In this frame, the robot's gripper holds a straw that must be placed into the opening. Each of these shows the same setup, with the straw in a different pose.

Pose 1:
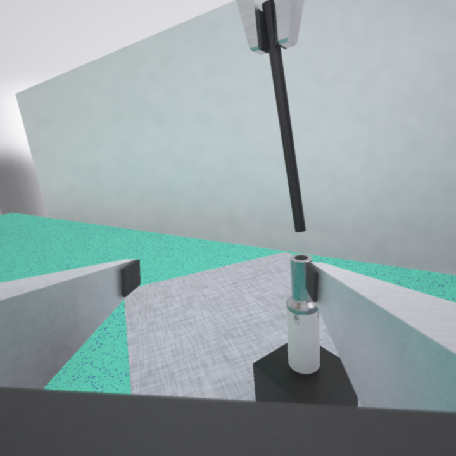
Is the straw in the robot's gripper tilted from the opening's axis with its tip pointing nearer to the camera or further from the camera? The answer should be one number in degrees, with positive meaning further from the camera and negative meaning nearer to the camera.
-2
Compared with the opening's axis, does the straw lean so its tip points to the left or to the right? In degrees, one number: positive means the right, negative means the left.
6
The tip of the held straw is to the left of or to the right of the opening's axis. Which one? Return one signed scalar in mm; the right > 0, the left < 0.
0.0
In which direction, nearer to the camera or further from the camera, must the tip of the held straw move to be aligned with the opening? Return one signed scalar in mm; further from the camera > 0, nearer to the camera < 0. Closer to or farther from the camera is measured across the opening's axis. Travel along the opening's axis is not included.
-3.4
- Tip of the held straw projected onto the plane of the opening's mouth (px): (301, 255)
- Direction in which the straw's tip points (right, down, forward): [0.19, 0.96, 0.22]

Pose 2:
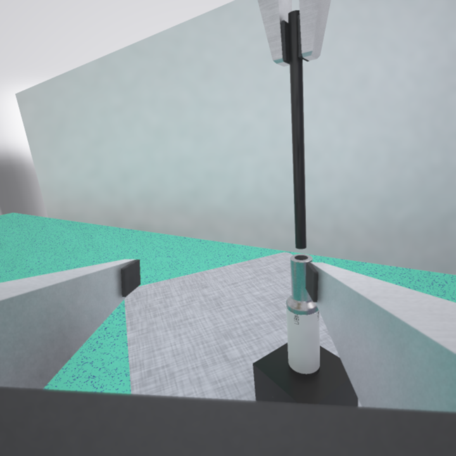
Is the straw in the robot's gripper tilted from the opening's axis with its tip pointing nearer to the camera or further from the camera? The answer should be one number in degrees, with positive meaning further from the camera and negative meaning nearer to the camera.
0
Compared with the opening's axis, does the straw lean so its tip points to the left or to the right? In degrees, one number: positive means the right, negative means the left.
0
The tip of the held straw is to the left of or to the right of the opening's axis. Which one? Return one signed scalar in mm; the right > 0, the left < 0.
0.0
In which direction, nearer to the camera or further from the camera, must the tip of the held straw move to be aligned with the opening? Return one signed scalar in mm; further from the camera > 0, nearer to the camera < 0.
0.0
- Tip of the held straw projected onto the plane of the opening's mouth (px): (301, 257)
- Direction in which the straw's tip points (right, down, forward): [0.09, 0.96, 0.27]

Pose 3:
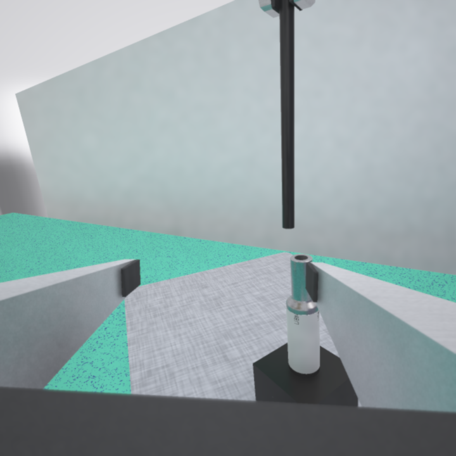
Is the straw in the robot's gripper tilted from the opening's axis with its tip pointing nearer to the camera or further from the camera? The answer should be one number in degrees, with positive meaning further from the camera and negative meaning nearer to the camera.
1
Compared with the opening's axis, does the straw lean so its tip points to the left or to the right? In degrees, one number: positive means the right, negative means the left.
-2
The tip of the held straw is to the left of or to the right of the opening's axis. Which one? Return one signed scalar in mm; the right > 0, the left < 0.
-7.8
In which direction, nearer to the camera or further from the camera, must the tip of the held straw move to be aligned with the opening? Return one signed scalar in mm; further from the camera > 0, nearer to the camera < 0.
18.9
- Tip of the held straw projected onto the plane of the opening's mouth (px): (290, 268)
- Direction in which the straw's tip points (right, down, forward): [0.07, 0.95, 0.29]

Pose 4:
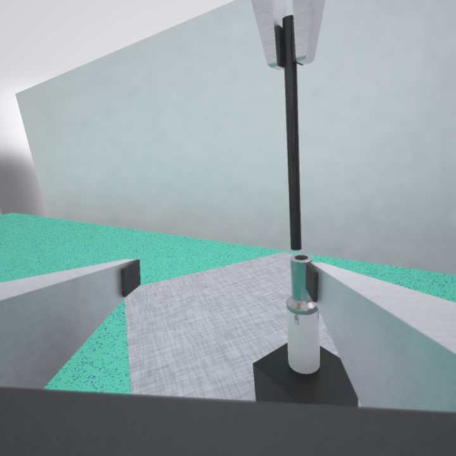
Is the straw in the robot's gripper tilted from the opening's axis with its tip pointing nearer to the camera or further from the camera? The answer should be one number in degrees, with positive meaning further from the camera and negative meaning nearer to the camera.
0
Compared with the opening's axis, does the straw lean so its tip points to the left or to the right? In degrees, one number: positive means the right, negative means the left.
0
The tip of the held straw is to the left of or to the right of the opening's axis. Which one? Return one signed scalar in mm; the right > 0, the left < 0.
-3.4
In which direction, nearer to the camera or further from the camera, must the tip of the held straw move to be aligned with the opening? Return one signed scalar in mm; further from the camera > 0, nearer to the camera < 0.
-1.2
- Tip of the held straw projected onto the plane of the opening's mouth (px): (296, 256)
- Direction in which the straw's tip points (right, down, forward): [0.09, 0.96, 0.27]

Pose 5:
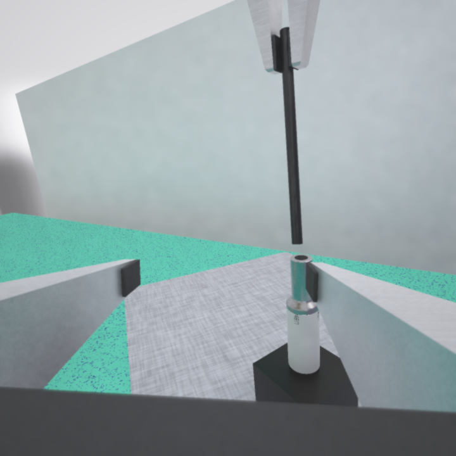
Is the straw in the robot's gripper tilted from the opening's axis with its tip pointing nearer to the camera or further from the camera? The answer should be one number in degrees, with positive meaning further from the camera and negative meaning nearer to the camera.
-10
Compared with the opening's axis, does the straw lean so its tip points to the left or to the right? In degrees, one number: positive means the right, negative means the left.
2
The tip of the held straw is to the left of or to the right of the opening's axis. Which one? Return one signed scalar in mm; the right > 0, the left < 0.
-2.4
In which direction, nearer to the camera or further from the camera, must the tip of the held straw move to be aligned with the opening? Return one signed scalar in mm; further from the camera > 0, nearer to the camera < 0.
-0.8
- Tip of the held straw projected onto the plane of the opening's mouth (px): (297, 257)
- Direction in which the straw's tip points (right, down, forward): [0.08, 0.99, 0.09]

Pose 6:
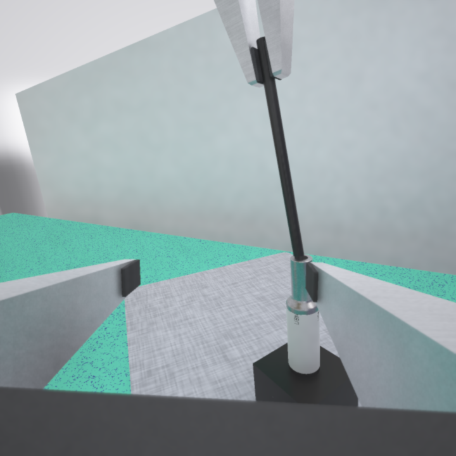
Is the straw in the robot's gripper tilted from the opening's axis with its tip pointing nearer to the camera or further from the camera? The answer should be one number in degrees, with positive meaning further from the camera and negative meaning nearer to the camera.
-4
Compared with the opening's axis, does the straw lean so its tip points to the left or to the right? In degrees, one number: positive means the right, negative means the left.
8
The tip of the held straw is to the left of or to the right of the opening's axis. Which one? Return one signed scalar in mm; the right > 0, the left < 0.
-1.6
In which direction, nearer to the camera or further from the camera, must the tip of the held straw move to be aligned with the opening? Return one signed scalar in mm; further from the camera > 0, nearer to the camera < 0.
0.4
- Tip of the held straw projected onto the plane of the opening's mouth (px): (298, 257)
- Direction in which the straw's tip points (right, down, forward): [0.20, 0.96, 0.17]
